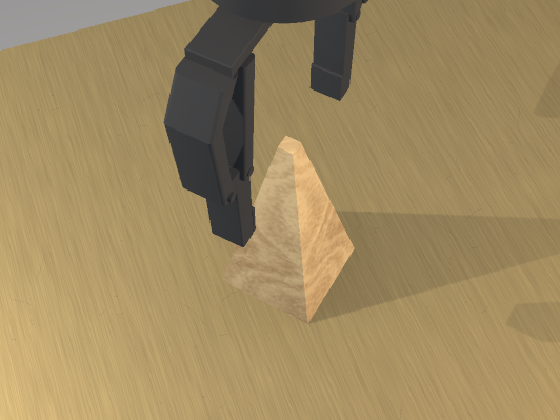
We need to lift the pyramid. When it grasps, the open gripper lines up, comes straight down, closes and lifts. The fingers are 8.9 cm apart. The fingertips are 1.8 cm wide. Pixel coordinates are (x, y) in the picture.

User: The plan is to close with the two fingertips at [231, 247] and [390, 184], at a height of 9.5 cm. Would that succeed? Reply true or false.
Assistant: false
